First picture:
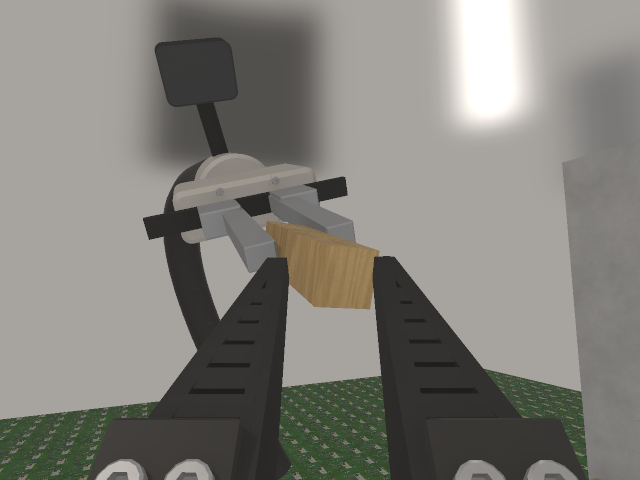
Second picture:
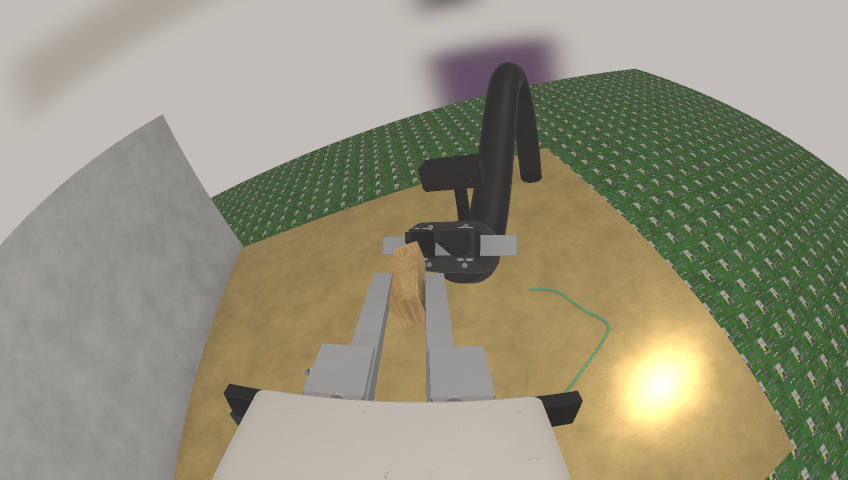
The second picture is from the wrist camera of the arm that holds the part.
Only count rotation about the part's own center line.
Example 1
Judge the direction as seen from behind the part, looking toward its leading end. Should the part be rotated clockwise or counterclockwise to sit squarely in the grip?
clockwise
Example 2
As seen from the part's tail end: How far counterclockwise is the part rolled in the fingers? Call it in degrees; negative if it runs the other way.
20
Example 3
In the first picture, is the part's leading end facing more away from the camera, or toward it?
toward
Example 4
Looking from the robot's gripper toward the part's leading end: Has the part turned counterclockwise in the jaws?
yes
